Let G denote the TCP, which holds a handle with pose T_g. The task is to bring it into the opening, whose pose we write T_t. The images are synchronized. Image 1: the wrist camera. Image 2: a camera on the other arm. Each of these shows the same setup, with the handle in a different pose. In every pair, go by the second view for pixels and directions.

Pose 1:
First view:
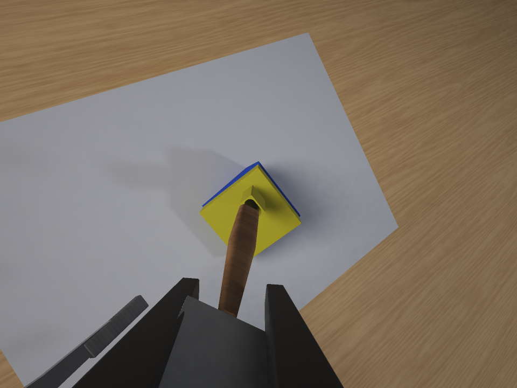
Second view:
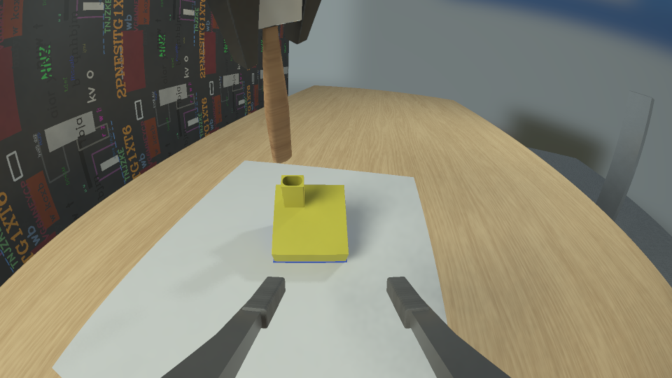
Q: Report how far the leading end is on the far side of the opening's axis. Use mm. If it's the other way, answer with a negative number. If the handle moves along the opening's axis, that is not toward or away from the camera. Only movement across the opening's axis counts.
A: 3
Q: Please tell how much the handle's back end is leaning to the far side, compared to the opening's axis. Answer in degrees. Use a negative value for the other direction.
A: -2
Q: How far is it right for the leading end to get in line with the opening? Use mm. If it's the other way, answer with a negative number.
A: 6
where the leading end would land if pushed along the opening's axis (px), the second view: (285, 178)

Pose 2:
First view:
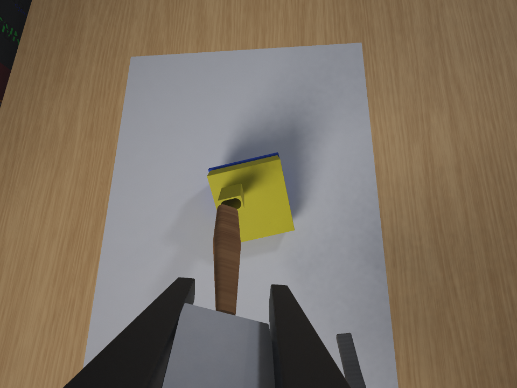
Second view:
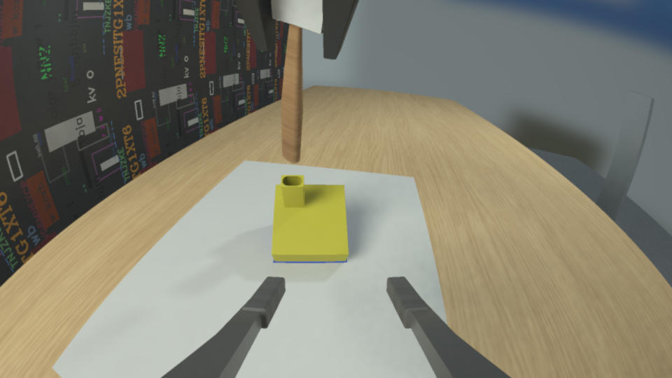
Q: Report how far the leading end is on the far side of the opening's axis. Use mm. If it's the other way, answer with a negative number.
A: 5
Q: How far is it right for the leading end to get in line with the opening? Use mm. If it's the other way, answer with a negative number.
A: 0
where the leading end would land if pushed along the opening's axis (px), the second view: (292, 176)

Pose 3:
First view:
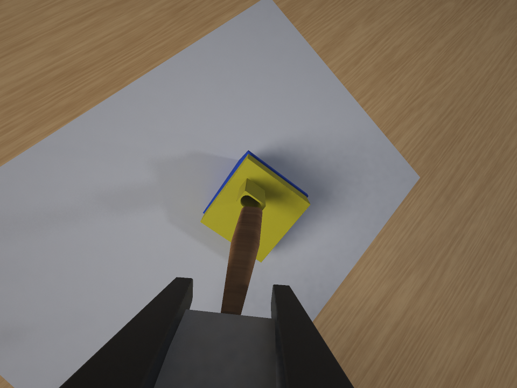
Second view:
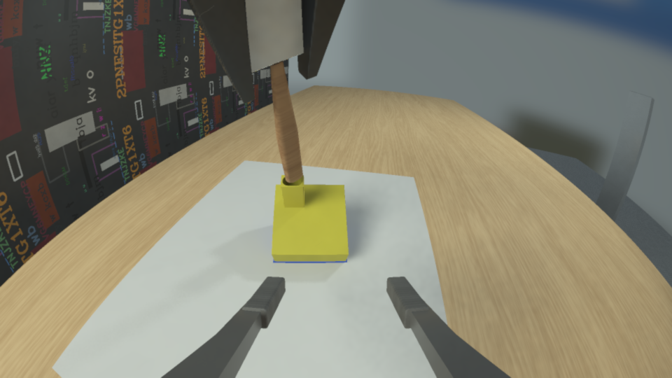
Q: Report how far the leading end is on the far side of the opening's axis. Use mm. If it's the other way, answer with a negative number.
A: -2
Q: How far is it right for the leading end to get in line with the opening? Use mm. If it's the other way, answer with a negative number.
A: -2
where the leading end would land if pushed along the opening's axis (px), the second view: (295, 182)

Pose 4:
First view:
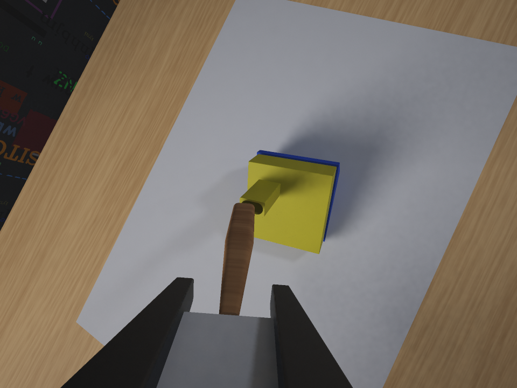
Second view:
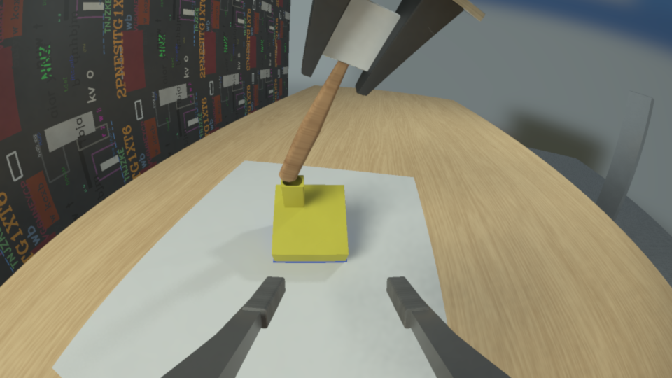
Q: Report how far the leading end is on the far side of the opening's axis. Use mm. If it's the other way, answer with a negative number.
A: 1
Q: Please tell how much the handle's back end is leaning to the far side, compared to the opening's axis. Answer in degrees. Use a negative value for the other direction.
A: 6
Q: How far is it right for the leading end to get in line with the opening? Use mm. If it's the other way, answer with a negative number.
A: 5
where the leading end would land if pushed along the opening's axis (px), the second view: (286, 180)

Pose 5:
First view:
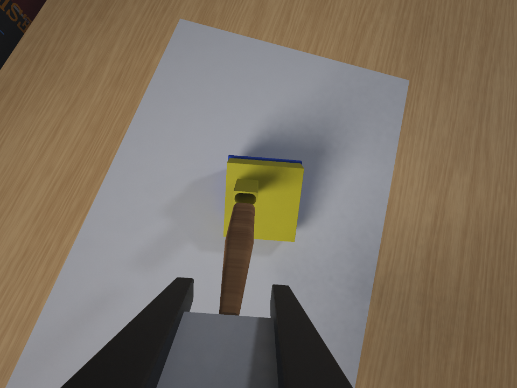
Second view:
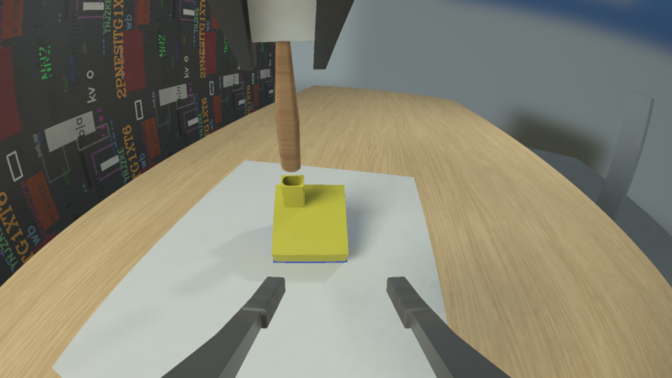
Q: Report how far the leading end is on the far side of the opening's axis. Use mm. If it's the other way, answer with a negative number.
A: 0
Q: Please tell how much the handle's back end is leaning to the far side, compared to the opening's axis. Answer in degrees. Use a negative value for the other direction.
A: 0
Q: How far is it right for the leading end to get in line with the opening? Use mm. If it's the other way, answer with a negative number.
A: 0
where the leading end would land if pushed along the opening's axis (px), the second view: (292, 180)

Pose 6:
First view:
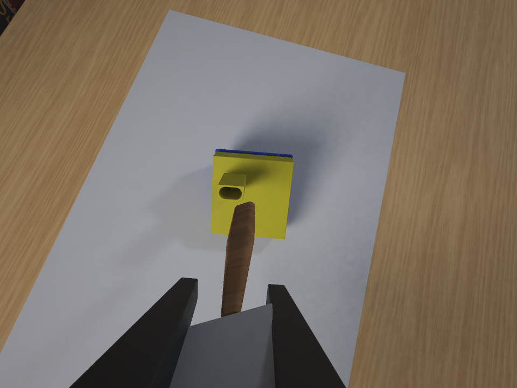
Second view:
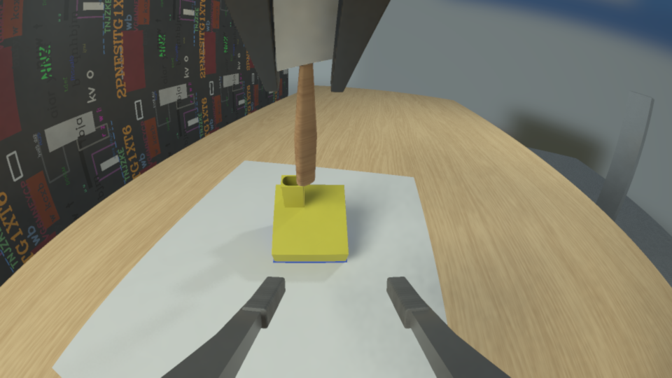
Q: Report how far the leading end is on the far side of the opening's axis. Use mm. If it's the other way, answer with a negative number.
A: -7
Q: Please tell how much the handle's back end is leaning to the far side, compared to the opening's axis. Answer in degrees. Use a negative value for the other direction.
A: 0
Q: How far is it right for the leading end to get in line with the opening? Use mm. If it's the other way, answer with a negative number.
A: -11
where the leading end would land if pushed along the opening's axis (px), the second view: (306, 187)
